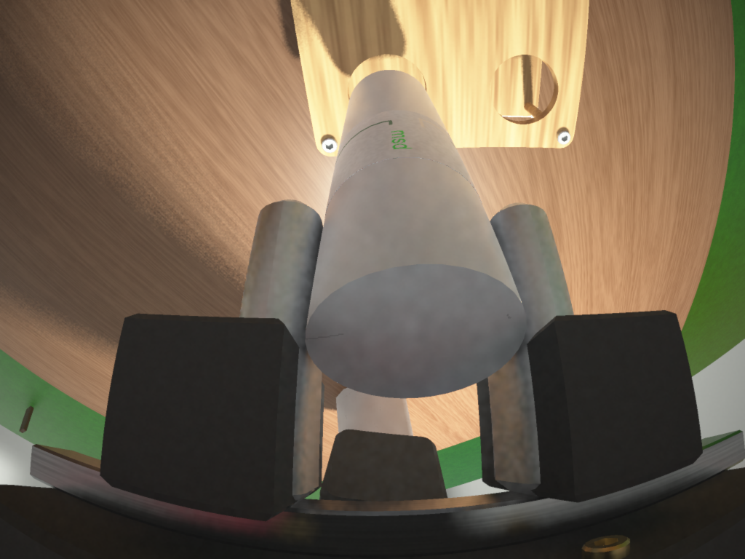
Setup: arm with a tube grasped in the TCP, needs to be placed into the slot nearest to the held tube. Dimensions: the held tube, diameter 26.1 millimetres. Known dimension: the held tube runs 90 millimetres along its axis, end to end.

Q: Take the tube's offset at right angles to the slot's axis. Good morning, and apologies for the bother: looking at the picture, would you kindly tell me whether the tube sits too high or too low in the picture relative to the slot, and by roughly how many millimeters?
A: Too low, by 1 mm
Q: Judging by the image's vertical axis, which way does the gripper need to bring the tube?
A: Up
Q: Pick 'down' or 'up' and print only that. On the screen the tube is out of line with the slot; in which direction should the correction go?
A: up
